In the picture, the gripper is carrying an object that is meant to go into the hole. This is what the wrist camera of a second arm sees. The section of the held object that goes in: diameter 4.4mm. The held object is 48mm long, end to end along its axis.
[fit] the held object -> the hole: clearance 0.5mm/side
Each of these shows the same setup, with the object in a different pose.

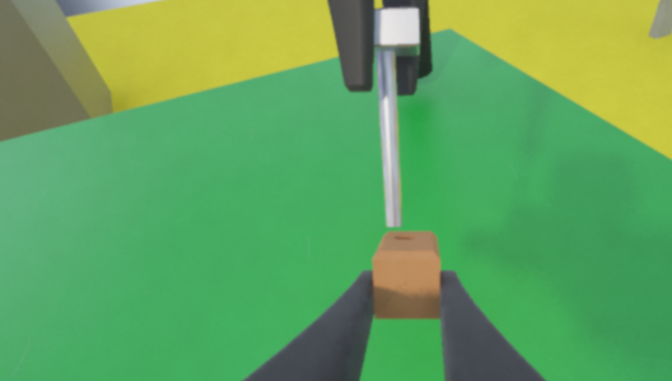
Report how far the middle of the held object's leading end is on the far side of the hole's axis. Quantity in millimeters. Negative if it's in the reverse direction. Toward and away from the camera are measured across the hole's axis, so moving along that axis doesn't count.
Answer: 3.4
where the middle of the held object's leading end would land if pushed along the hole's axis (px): (394, 235)

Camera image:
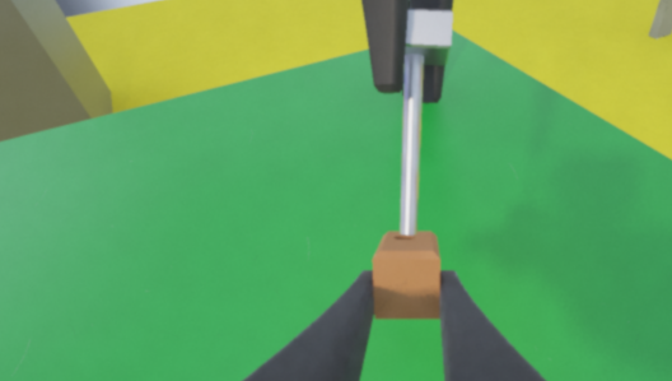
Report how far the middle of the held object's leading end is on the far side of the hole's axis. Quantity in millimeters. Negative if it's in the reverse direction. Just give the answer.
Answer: -2.8
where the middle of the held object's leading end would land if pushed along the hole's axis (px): (408, 239)

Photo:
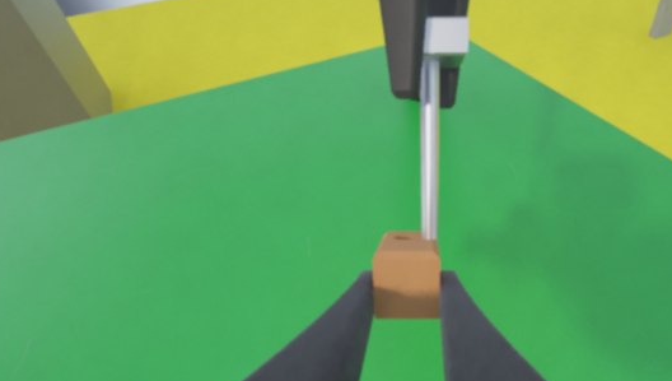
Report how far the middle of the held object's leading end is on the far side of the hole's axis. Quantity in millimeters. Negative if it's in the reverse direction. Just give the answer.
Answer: -1.1
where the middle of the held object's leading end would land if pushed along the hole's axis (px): (429, 238)

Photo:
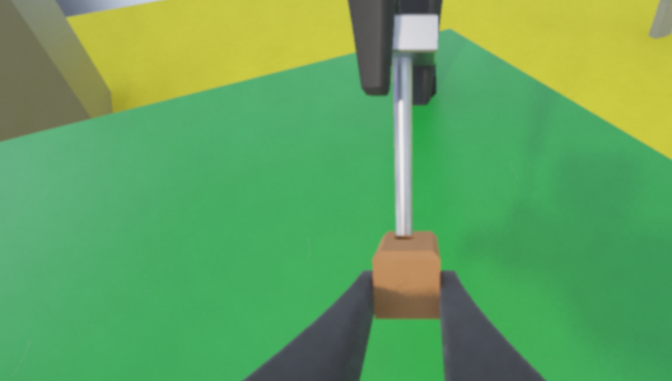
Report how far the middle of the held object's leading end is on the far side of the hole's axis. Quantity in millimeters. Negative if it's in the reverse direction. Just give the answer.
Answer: 0.0
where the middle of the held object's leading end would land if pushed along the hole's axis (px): (404, 237)

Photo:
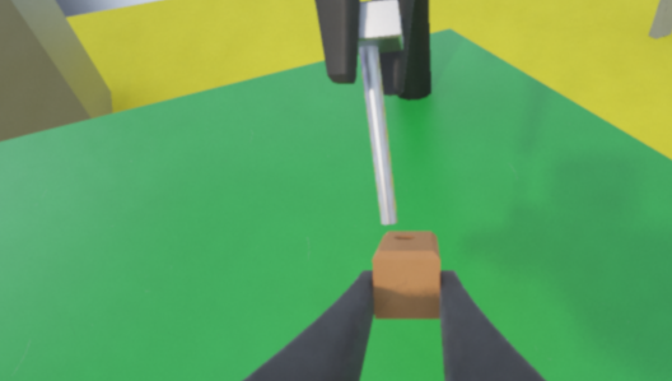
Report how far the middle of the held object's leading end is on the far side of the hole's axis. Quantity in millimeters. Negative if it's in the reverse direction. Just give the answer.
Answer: 1.5
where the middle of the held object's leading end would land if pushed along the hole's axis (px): (389, 236)

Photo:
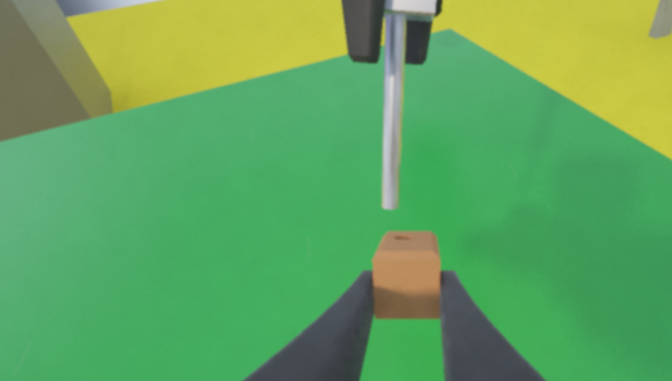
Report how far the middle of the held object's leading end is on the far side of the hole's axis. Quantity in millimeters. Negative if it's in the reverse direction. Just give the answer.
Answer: -1.2
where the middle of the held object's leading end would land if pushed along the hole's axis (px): (390, 238)

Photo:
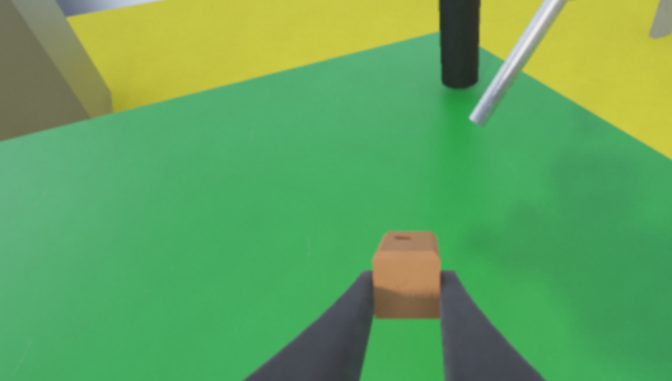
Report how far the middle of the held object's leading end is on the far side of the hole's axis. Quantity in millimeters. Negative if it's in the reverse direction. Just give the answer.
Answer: 2.5
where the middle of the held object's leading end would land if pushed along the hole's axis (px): (472, 236)

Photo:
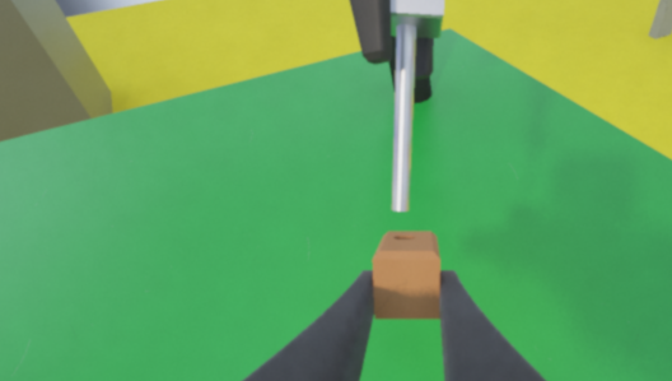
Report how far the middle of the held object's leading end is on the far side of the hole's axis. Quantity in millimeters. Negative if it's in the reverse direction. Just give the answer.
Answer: -2.1
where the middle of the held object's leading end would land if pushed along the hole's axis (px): (400, 239)
